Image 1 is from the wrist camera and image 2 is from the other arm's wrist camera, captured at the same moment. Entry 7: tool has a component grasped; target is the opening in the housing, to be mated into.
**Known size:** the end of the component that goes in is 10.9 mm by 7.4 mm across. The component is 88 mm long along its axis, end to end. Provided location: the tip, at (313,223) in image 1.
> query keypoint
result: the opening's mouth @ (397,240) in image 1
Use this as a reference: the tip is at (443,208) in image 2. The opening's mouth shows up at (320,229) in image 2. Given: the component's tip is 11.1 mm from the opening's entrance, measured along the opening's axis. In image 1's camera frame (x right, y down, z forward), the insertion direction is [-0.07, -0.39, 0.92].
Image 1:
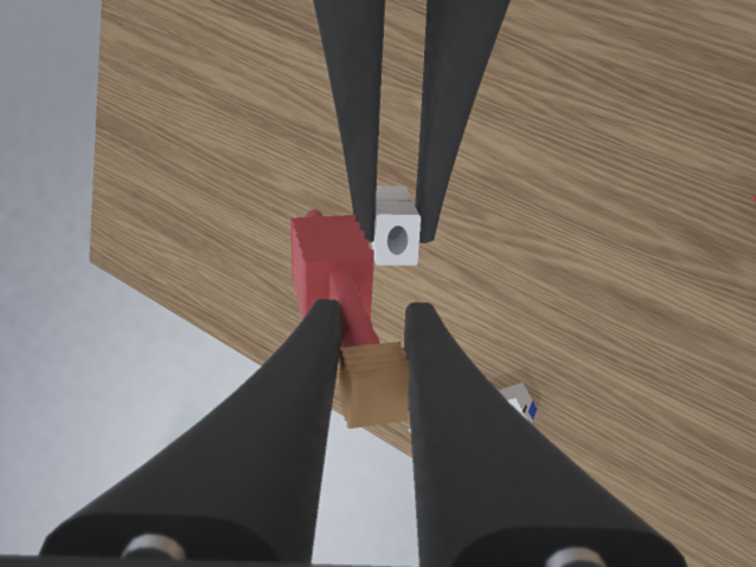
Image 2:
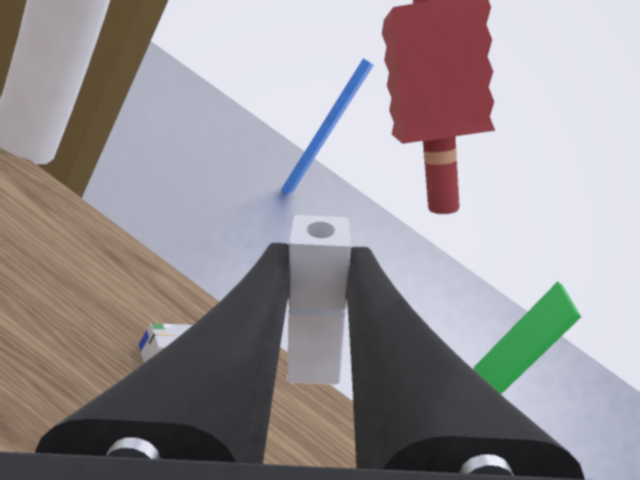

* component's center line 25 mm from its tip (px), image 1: (326,258)
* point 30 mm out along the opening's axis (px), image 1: (407,271)
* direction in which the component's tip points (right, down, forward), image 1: [-0.25, -0.50, 0.83]
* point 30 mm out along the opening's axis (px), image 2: (326,116)
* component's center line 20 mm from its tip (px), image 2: (437,124)
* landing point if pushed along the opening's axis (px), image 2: (437,249)
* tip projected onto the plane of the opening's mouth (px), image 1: (315,214)
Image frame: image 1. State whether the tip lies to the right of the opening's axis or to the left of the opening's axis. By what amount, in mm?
28.1 mm left
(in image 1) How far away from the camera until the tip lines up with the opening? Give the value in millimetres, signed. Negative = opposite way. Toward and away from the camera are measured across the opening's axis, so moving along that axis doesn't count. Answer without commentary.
12.7
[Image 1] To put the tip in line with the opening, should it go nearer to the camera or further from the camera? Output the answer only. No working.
further
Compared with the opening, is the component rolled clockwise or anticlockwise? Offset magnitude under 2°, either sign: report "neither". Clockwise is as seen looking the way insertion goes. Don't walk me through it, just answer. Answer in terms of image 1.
neither
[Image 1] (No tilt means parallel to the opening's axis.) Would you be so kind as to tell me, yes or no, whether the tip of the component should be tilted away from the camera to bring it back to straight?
Yes
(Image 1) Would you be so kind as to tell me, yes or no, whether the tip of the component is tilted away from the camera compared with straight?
No
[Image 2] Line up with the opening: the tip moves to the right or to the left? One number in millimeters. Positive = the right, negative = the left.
-30.4
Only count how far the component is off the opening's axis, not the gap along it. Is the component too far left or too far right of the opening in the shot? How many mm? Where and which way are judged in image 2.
Right, 30.4 mm
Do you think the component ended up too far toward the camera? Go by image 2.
Yes
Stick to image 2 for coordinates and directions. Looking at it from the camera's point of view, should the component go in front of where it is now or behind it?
behind
